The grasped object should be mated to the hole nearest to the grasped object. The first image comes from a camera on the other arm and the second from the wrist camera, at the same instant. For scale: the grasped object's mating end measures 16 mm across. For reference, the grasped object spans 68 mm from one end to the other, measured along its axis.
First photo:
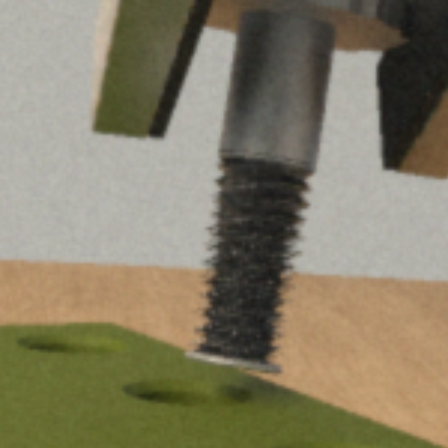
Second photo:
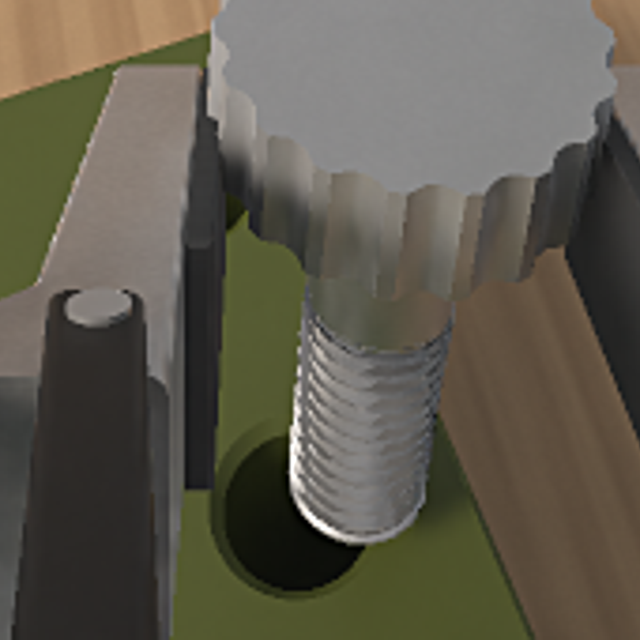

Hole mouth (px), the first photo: [187, 392]
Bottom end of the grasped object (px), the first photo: [233, 366]
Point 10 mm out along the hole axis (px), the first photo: [191, 328]
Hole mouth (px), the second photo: [297, 502]
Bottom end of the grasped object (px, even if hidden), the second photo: [356, 479]
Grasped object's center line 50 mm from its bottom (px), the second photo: [396, 165]
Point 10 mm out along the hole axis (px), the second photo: [291, 458]
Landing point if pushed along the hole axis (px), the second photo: [358, 497]
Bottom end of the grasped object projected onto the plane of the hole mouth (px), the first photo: [231, 393]

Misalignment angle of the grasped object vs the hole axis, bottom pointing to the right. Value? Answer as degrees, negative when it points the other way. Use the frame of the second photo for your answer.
-8.3

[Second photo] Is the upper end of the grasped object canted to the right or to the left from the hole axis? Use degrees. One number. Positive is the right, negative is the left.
8.3

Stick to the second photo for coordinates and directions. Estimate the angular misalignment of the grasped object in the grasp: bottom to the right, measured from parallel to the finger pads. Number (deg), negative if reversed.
-3.2

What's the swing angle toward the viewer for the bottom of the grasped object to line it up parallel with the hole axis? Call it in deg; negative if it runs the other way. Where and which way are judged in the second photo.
-6.4

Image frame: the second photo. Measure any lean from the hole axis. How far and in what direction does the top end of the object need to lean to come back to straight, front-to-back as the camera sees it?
6.4° toward the camera

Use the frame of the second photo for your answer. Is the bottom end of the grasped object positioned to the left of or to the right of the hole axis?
Right

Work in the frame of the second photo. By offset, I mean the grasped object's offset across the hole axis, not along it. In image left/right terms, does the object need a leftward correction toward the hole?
Yes
